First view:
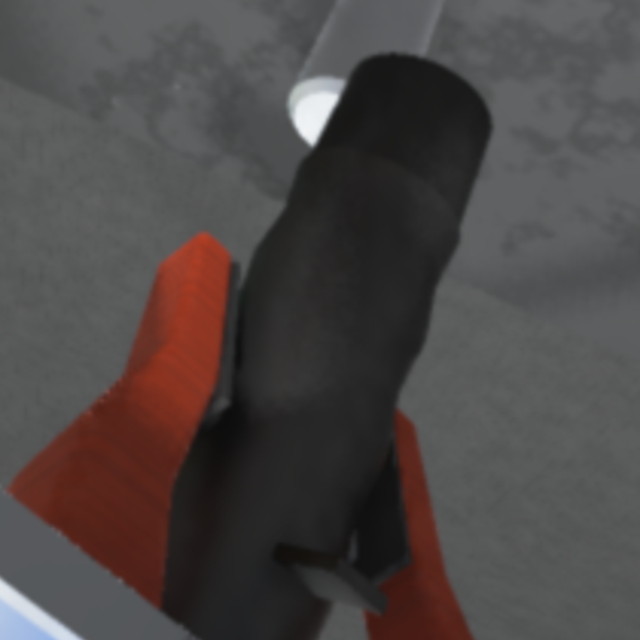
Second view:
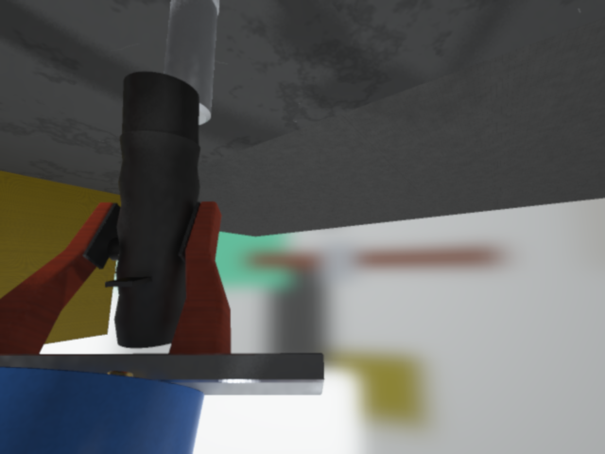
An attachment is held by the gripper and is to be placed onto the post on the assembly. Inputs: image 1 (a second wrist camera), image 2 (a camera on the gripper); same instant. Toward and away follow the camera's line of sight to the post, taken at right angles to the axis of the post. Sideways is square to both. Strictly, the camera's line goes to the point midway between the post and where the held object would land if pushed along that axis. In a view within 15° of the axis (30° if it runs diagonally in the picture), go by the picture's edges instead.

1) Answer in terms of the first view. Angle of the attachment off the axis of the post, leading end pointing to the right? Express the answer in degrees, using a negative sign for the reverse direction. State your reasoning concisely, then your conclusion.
Leading end at [419, 105]
50 mm back along its center line: [300, 382]
If it were straight, that would be at [328, 378]
The difference has a component of 24.0 px to the left
At about 7.73 px/mm, that's 24.0 / 7.73 = 3.1 mm
Its rear end leans asin(3.1 / 50) = 4° that way, so its leading end points to the right
=> 4
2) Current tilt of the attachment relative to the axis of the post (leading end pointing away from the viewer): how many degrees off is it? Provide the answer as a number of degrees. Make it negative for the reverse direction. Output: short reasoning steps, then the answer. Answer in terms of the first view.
If it were straight, the attachment would be seen about 48° from end-on
It's seen about 54° from end-on
Its rear end leans 54 - 48 = 6° away from the viewer, so its leading end points toward the viewer
=> -6
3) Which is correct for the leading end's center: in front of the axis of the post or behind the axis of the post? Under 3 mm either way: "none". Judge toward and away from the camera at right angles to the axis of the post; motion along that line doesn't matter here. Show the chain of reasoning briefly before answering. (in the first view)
The first view: leading end at [419, 105], post at [338, 127]
The second view: leading end at [163, 91], post at [186, 115]
Let g be the gap along the axis, d the offset away from the first view's camera, and s the offset to the right in the first view
s ≈ 12.1 mm
In the first view it looks -9.0 mm out along the axis: 0.78 g + 0.63 d - 0.03 s = -9.0
In the second view it looks -8.6 mm across the axis (right is positive): 0.87 d + 0.48 s = -8.6
Solving: g = 2.3 mm, d = -16.6 mm
=> in front
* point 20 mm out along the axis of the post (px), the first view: [302, 212]
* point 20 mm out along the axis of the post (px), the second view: [182, 155]
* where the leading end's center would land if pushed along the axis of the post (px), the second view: [164, 85]
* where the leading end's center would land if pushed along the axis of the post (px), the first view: [422, 96]
